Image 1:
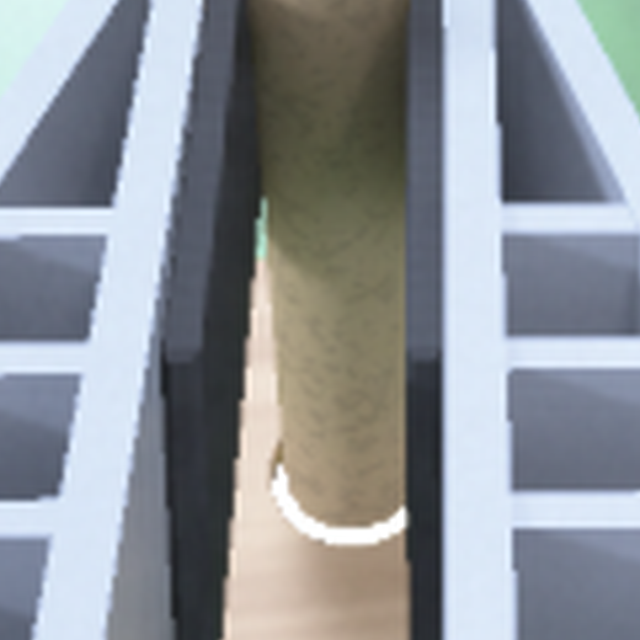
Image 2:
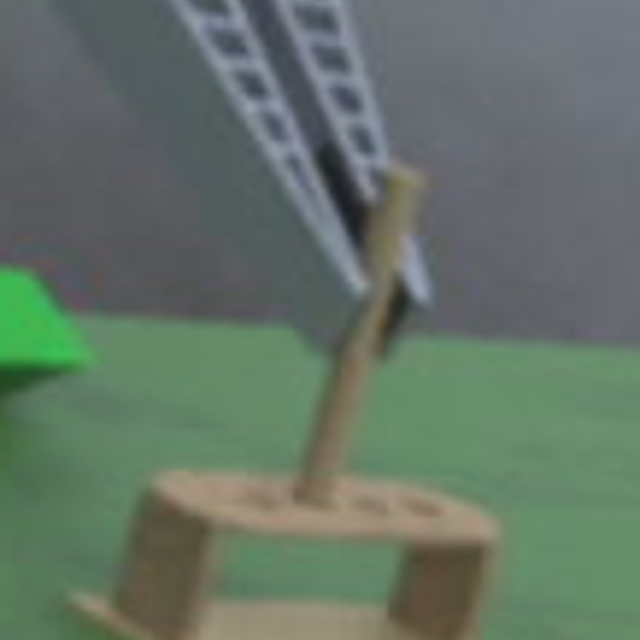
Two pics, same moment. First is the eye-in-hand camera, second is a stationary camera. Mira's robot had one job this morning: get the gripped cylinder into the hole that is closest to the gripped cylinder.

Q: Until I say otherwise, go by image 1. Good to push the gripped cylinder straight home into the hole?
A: Yes. It's lined up and straight, so slide it straight in.
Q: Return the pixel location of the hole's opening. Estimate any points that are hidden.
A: (352, 472)
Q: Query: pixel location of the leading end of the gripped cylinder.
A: (352, 472)
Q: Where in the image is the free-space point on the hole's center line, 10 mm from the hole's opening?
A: (348, 351)
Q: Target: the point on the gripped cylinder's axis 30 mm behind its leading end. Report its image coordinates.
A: (332, 67)
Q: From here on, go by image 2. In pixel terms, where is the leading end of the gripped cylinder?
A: (312, 501)
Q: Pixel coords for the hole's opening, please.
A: (312, 502)
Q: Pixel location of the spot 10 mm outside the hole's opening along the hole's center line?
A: (329, 438)
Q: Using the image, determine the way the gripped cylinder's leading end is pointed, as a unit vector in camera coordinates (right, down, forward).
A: [-0.25, 0.96, 0.15]
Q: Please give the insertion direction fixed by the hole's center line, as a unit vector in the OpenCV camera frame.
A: [-0.25, 0.96, 0.15]
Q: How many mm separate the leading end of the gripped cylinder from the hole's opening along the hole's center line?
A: 0.2 mm
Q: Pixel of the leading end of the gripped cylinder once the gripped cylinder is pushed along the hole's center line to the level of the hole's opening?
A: (312, 502)
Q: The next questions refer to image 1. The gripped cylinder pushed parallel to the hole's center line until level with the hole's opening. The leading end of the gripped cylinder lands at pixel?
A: (352, 474)
